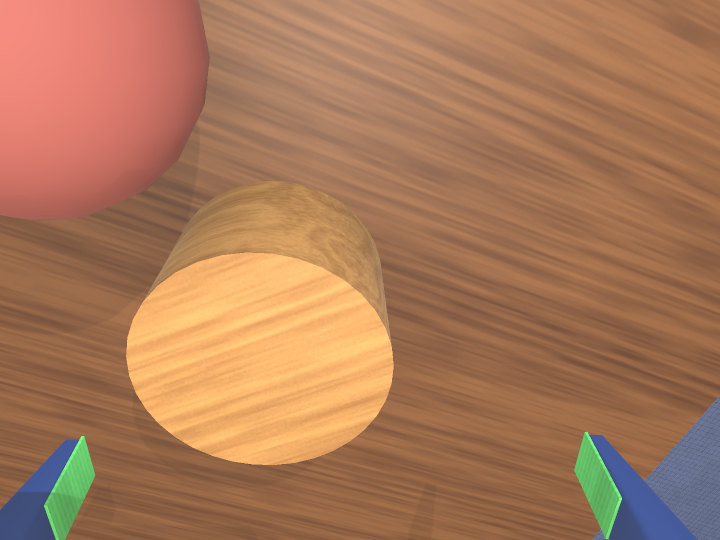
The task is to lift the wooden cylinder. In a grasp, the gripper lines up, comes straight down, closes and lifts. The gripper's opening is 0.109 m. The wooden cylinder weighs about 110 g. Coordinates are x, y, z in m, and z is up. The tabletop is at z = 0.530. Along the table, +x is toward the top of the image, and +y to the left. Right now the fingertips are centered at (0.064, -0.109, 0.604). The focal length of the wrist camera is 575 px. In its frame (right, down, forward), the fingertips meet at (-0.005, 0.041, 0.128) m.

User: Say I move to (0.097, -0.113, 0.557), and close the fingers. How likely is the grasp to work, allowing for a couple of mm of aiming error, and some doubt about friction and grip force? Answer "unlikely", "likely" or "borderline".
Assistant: unlikely

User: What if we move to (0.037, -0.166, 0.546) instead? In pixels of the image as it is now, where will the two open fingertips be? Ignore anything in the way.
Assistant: (345, 378) and (665, 376)

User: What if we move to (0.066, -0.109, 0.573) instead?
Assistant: (133, 359) and (538, 357)

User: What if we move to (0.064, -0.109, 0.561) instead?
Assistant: (148, 339) and (524, 338)

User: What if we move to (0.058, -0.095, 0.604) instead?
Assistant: (30, 474) and (513, 469)
